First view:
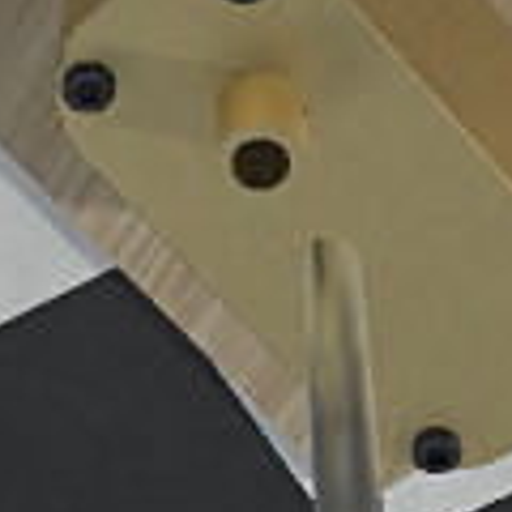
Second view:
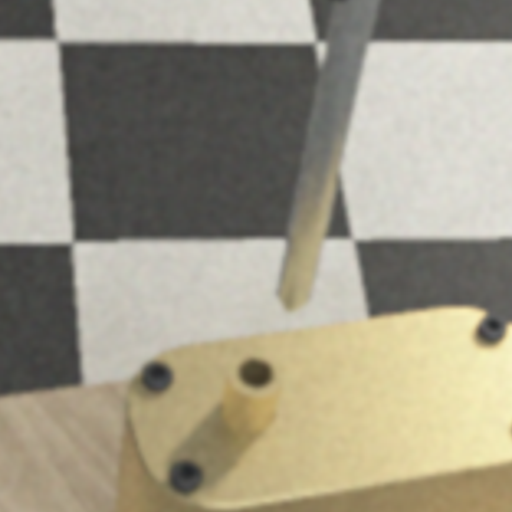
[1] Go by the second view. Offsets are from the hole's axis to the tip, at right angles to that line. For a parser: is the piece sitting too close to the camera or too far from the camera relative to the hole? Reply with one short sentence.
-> It is too far from the camera.
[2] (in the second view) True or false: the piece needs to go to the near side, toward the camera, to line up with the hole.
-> True
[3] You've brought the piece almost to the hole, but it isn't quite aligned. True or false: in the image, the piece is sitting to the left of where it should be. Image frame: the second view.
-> False
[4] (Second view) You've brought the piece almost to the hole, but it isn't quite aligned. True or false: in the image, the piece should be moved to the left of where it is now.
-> True
